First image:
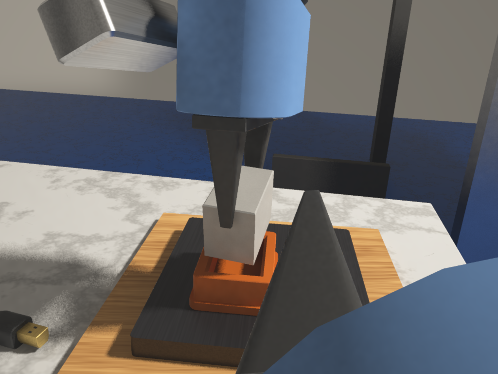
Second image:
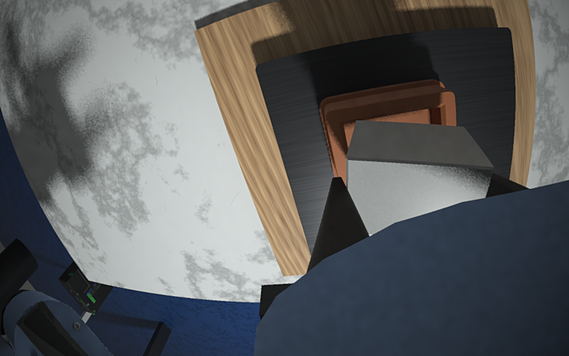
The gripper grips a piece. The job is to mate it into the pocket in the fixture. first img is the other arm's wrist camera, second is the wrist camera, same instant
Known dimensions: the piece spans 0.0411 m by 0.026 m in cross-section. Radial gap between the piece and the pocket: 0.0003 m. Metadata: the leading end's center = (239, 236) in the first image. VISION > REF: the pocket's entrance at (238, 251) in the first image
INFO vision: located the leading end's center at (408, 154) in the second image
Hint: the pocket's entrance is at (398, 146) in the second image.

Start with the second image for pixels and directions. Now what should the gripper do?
Tilt the piece's rear end 12 degrees right and 3 degrees up in the image, pivoting on its leading end. Twist it 9 degrees counterclockwise, as seen from its rear end. Shift the piece 2 mm left. Then guide it straight in.
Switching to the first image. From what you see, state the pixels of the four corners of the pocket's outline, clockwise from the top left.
(220, 232), (264, 236), (260, 274), (208, 270)
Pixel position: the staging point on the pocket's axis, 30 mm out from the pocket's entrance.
(240, 201)
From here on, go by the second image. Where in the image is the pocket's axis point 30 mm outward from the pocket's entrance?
(422, 182)
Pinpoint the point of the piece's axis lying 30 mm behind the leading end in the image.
(416, 199)
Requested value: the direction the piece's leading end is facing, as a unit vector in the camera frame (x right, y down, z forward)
[0.33, -0.49, 0.81]
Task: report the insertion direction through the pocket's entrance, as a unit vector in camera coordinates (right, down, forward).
[0.13, -0.46, 0.88]
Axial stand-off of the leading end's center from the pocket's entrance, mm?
9 mm
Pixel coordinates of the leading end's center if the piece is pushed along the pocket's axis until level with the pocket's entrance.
(402, 146)
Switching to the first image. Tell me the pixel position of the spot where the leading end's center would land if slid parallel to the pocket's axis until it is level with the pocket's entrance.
(239, 250)
